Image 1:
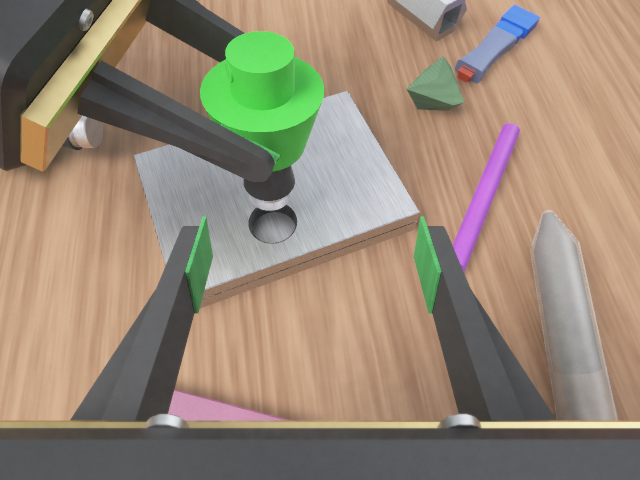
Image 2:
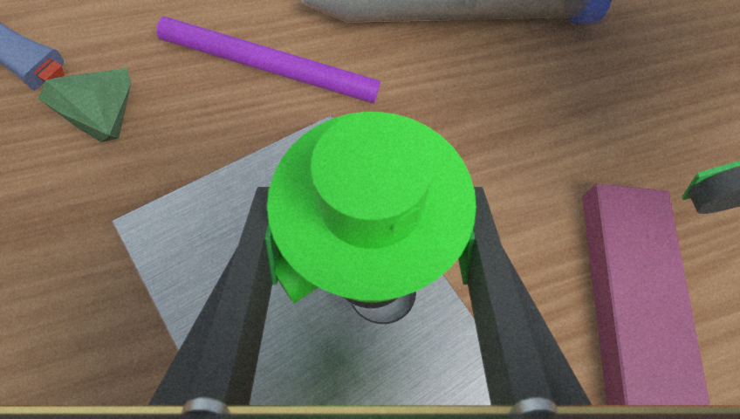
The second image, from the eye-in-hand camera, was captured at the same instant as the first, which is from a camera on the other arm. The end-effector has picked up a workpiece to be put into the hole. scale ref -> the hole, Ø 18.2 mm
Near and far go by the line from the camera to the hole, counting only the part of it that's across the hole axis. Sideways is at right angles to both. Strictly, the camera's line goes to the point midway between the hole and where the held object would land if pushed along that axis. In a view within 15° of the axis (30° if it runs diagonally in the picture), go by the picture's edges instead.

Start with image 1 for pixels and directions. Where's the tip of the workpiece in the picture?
[270, 194]

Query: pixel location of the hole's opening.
[272, 222]

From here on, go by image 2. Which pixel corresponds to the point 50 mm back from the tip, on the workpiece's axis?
[371, 195]

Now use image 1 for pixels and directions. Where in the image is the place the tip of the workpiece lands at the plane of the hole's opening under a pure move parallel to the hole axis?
[272, 212]

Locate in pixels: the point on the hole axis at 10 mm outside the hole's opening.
[270, 208]

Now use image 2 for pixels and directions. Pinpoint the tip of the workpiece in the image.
[371, 279]

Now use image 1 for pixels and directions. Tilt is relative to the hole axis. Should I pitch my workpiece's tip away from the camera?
Yes.

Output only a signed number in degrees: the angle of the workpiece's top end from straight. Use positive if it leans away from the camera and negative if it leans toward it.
5

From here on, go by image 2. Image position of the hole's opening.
[382, 289]

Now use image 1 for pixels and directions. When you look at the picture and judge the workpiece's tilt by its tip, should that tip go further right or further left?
The tip should go further right.

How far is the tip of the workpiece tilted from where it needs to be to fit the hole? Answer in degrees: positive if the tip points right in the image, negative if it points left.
-3°

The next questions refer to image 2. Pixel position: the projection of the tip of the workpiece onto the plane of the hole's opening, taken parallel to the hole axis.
[366, 292]

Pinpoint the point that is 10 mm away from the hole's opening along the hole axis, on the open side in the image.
[386, 279]

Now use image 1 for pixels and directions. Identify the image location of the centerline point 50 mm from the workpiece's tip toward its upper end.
[262, 85]

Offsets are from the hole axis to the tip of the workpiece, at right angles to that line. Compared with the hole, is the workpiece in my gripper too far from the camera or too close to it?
It's too far from the camera.

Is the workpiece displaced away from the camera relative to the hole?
Yes

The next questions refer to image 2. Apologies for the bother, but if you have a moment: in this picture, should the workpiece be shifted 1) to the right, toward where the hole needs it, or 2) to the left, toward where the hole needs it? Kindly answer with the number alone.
1

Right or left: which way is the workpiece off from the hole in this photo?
It's off to the left.
